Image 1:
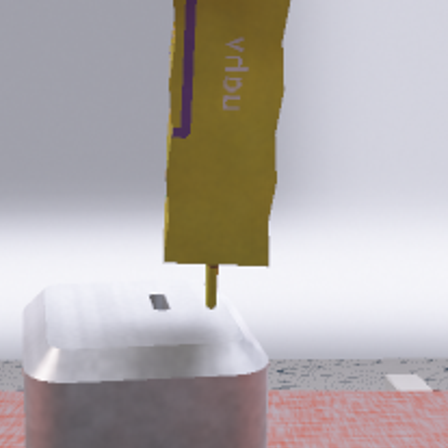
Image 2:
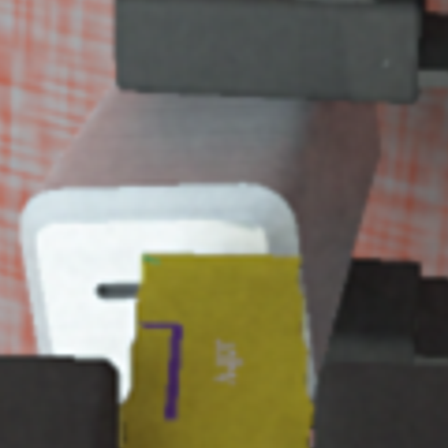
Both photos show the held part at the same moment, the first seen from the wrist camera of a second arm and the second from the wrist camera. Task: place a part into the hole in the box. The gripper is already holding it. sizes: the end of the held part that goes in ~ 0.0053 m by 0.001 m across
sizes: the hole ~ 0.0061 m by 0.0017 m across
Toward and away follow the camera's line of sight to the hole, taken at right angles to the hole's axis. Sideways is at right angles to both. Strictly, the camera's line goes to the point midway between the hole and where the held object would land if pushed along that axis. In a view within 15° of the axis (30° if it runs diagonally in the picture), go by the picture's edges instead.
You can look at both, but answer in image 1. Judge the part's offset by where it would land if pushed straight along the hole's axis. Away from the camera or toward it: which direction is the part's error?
Toward the camera.
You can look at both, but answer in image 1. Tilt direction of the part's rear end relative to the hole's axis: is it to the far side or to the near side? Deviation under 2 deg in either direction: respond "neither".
Near side
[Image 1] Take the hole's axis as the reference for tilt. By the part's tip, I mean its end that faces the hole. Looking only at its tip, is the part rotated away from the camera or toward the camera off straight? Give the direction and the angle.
Away from the camera, 11°
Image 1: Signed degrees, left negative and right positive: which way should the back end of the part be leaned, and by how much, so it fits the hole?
-2°
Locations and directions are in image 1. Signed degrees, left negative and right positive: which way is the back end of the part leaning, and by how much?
+2°
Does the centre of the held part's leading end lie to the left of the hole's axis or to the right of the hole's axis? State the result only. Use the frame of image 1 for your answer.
Right
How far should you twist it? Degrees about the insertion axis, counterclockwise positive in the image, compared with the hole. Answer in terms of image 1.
+8
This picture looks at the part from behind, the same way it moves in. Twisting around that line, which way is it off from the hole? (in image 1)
Clockwise.
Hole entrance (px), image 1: (159, 301)
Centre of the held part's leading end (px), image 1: (210, 296)
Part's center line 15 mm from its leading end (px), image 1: (218, 153)
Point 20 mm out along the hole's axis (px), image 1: (159, 117)
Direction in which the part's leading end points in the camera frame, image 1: [-0.02, 0.92, 0.39]
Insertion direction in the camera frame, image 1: [0.00, 0.98, 0.21]
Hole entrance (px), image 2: (126, 291)
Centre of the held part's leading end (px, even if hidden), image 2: (220, 269)
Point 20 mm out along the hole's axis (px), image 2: (65, 408)
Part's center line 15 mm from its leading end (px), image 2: (218, 353)
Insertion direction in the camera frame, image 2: [0.20, -0.26, 0.95]
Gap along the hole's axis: 3.5 mm
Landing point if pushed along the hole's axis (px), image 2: (228, 251)
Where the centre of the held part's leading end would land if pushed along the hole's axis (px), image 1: (210, 330)
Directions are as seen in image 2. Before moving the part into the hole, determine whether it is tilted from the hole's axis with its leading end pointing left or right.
Left
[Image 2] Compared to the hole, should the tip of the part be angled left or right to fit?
Right.
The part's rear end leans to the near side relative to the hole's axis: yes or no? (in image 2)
Yes
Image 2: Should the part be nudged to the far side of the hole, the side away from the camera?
Yes
